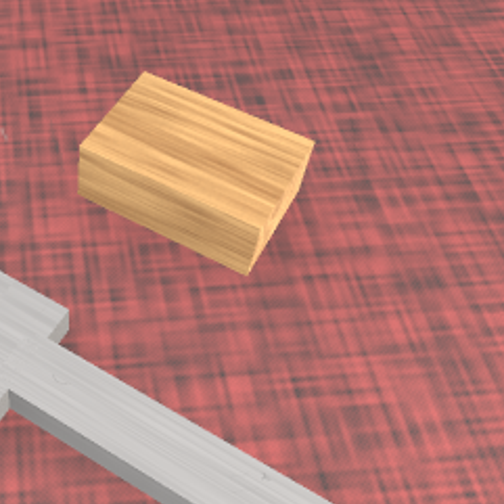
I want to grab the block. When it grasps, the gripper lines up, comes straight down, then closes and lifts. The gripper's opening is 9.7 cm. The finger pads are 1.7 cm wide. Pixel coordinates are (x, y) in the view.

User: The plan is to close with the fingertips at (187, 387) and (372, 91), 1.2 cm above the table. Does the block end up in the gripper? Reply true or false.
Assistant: true
